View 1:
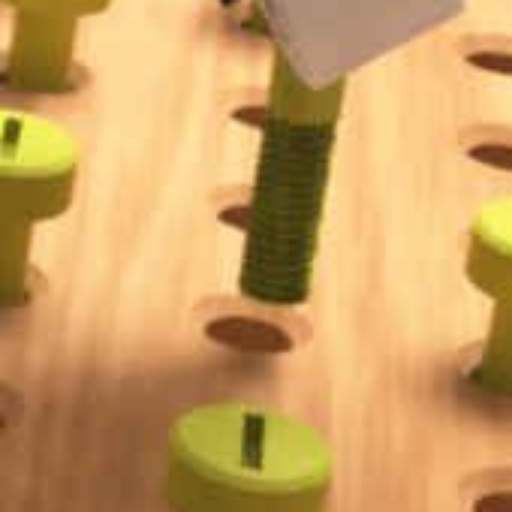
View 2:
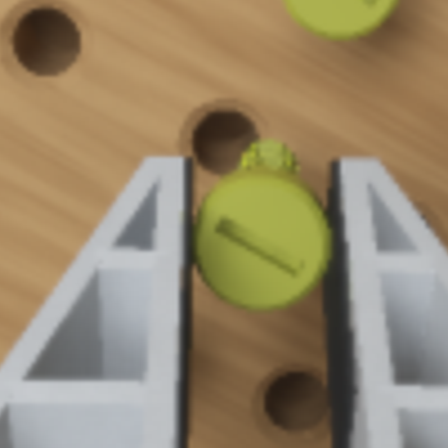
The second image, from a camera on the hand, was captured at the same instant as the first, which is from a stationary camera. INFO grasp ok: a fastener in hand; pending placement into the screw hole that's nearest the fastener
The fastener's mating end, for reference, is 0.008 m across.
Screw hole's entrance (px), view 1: (251, 322)
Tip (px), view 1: (273, 292)
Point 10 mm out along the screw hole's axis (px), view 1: (265, 240)
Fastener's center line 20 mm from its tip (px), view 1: (302, 117)
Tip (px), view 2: (269, 168)
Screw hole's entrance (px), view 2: (225, 145)
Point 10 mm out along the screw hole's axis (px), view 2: (226, 161)
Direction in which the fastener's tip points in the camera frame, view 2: [0.08, -0.27, 0.96]
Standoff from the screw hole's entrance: 6.9 mm
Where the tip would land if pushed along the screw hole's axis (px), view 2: (267, 156)
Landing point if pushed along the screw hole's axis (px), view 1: (263, 350)

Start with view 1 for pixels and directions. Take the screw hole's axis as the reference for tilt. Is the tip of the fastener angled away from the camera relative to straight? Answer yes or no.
no

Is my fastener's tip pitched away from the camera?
No.

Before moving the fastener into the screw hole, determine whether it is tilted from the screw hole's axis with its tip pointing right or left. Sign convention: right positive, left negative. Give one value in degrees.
1

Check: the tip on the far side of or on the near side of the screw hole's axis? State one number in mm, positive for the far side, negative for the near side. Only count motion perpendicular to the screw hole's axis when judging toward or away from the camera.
-5.7

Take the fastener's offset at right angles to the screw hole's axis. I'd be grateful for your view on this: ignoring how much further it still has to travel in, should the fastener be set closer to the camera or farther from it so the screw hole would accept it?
farther

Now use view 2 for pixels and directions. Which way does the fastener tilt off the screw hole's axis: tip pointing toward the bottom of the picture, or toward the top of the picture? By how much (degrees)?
Down, 1°
